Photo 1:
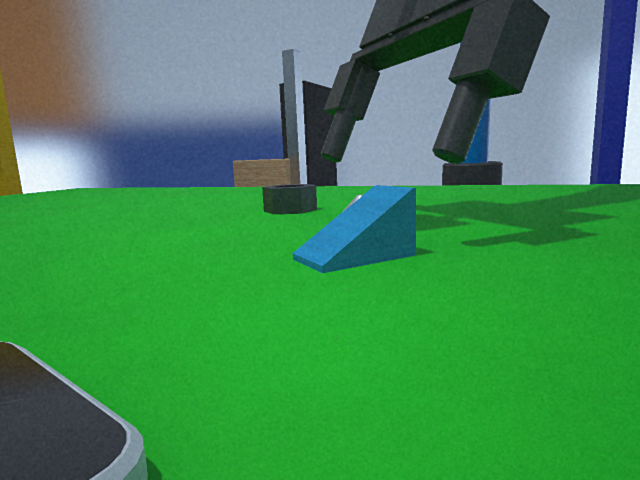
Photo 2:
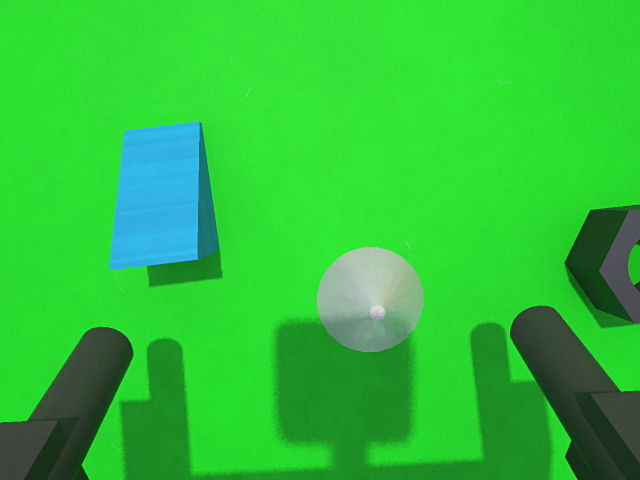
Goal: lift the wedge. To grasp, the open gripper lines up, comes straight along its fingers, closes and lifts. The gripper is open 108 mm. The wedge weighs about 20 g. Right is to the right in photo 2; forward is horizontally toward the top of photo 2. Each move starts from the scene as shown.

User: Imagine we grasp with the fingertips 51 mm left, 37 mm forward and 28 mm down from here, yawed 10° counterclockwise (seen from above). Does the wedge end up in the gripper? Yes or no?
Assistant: Yes

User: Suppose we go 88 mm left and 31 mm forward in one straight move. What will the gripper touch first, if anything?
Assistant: Nothing

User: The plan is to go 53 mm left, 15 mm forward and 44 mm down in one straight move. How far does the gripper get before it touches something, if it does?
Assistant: About 43 mm

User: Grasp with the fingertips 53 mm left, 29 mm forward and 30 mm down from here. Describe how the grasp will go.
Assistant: It's held firmly, and lifts cleanly.

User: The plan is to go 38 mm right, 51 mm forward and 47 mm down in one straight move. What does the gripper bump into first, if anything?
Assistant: The wedge

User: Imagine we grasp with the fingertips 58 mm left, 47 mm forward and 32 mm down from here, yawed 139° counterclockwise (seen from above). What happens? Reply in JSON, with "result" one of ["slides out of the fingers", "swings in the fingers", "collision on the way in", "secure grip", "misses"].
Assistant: {"result": "slides out of the fingers"}

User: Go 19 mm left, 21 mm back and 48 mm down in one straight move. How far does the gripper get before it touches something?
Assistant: About 46 mm

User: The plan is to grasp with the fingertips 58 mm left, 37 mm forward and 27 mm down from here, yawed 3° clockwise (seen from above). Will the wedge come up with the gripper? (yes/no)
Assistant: yes

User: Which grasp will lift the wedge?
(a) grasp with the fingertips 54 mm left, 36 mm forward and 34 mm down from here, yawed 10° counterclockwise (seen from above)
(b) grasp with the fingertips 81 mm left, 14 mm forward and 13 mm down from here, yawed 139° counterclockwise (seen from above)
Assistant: (a)

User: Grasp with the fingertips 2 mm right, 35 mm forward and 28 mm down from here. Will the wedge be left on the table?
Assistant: Yes
